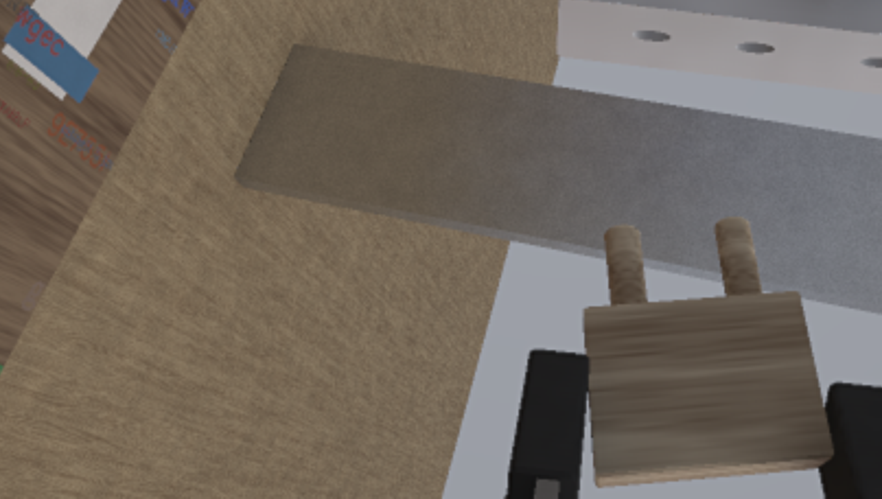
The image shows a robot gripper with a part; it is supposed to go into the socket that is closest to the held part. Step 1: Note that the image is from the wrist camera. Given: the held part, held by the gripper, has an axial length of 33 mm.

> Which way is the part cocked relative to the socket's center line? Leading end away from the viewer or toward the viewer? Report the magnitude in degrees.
away, 16°
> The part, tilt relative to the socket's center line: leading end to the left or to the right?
left
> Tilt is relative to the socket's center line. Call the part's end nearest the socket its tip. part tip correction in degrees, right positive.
12
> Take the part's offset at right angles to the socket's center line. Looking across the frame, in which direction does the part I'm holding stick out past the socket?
To the left.
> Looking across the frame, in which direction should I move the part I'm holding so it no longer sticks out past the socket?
To the right.
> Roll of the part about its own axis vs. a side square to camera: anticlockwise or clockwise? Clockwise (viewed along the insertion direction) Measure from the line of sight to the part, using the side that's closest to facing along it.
clockwise
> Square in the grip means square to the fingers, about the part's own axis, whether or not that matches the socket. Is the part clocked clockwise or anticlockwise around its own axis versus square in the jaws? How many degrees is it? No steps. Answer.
anticlockwise, 2°
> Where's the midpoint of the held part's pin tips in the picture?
(676, 225)
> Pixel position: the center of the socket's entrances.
(703, 42)
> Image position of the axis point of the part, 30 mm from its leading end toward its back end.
(707, 446)
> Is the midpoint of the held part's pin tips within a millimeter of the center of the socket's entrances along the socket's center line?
no
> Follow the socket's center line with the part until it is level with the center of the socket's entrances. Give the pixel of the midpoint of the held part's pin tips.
(690, 42)
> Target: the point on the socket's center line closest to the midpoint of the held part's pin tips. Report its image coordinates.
(690, 226)
